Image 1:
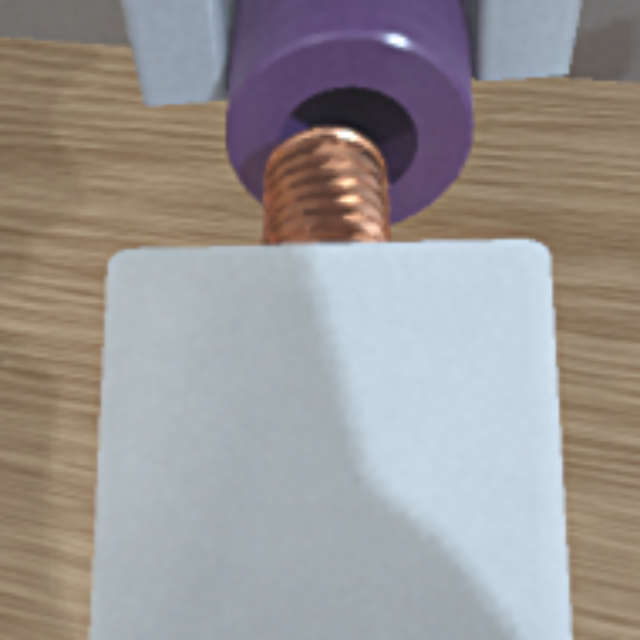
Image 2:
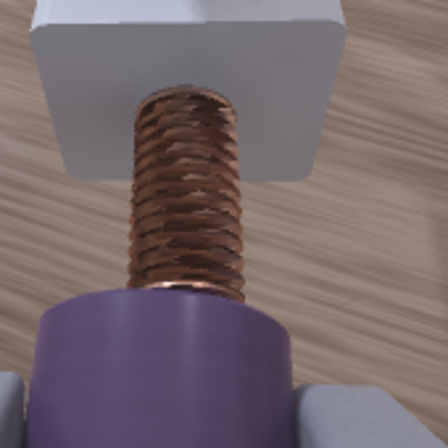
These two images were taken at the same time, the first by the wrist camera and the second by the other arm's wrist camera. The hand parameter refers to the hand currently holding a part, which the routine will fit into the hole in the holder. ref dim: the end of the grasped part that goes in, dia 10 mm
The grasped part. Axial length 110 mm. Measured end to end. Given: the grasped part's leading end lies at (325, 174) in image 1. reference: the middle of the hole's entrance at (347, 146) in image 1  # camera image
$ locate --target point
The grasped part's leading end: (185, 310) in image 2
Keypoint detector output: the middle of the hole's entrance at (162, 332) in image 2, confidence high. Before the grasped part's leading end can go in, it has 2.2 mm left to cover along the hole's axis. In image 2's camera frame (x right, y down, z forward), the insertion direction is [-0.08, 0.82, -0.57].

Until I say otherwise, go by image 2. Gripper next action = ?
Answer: Move the part 1.8 mm left and 0.7 mm towards the camera. Then slide it straight in.
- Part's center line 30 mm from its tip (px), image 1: (326, 508)
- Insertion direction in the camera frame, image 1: [0.05, -0.91, 0.41]
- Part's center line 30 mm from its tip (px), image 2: (185, 31)
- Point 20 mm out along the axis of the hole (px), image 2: (171, 123)
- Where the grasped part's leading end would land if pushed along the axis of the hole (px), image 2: (184, 336)
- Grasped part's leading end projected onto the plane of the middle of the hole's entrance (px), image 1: (325, 153)
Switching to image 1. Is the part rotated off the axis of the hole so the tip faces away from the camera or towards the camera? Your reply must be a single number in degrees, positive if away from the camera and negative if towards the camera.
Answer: 0
